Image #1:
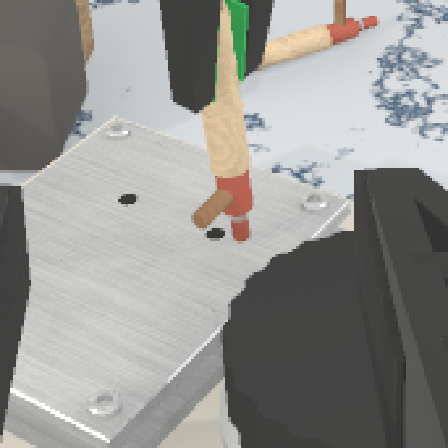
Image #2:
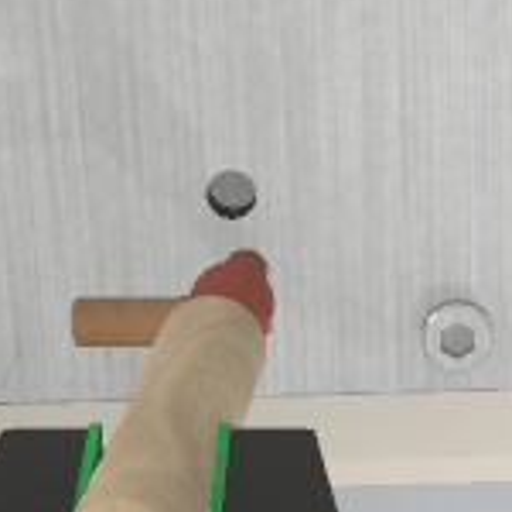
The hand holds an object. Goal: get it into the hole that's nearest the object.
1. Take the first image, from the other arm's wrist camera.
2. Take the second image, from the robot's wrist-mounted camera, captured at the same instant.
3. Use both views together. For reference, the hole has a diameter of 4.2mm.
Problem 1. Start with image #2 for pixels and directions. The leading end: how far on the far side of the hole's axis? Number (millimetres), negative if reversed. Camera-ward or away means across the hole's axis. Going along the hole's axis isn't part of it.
5.7

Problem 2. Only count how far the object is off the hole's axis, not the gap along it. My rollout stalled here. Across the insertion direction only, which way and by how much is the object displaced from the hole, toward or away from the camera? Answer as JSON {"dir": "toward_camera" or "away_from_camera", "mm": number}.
{"dir": "away_from_camera", "mm": 5.7}

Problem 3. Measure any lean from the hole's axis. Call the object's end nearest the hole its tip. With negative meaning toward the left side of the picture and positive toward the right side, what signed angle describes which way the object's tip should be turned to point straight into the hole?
-5°

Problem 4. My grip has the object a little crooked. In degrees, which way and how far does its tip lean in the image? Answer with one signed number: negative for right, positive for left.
-5°

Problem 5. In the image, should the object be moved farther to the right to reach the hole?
No

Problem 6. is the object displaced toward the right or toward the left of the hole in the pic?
toward the right
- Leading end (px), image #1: (241, 236)
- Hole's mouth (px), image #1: (215, 233)
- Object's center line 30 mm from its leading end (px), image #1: (223, 119)
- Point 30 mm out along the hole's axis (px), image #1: (204, 112)
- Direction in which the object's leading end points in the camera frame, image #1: [0.11, 0.86, 0.50]
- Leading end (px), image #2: (246, 269)
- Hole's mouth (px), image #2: (231, 194)
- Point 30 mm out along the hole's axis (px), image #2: (208, 316)
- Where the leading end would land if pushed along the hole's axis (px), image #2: (247, 264)
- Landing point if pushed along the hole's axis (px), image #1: (241, 240)
